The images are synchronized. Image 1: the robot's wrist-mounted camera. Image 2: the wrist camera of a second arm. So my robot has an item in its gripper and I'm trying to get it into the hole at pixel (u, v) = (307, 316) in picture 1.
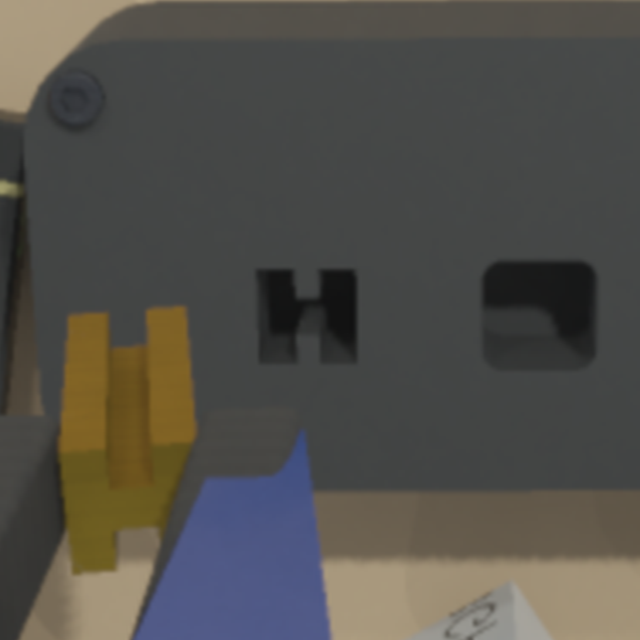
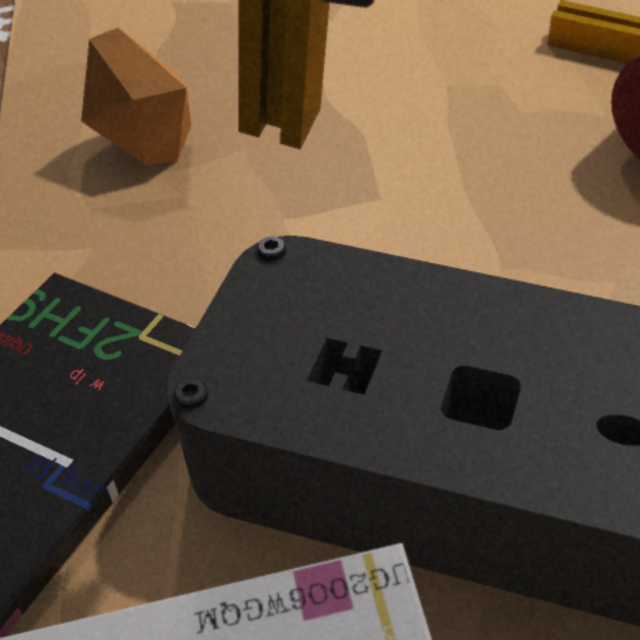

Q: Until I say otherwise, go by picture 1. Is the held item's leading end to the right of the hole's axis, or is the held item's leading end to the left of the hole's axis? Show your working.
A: Tip at (132, 364), hole at (307, 316)
Gap along the axis ≈ 40.7 mm
Pushed straight in, it lands at (192, 235)
Its miss has a component of 134.9 px to the left
Scale that way ≈ 10.21 px/mm
Offset = 134.9 / 10.21 = 13.2 mm
Answer: left
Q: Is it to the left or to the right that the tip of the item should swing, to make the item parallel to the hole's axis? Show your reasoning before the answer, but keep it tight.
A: Tip at (132, 364)
20 mm back along its center line: (133, 464)
If it were straight, that would be at (91, 452)
The difference has a component of 43.7 px to the right
At about 14.25 px/mm, that's 43.7 / 14.25 = 3.1 mm
Its back end leans asin(3.1 / 20) = 9° that way, so its tip points to the left
Answer: right
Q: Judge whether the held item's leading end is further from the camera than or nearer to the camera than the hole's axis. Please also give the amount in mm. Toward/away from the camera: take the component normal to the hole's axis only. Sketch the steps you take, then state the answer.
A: Picture 1: tip at (132, 364), hole at (307, 316)
Picture 2: tip at (280, 120), hole at (345, 365)
Let g be the gap along the axis, d the offset away from picture 1's camera, and s the offset to the right in picture 1
s ≈ -13.2 mm
In picture 1 it looks 6.8 mm out along the axis: 0.3 g + 0.95 d + 0.1 s = 6.8
In picture 2 it looks 35.2 mm out along the axis: 0.64 g - 0.58 d - 0.5 s = 35.2
Solving: g = 40.8 mm, d = -4.3 mm
Answer: nearer, 4.3 mm
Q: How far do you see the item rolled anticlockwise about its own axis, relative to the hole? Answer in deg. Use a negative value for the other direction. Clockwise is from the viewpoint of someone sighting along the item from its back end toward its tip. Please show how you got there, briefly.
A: Across its tip, its midline runs from (74, 369) to (189, 359)
Matched to the hole, that would run from (74, 367) to (189, 361)
So it's rolled about 2° anticlockwise
Answer: 2
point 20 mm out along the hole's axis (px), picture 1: (292, 380)
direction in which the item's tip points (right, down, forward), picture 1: [-0.15, -0.35, 0.93]
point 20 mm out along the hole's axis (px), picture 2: (340, 279)
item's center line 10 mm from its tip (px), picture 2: (282, 63)
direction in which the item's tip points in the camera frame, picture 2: [-0.13, 0.60, 0.79]
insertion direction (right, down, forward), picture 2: [-0.01, 0.67, 0.74]
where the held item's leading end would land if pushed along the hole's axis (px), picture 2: (299, 315)
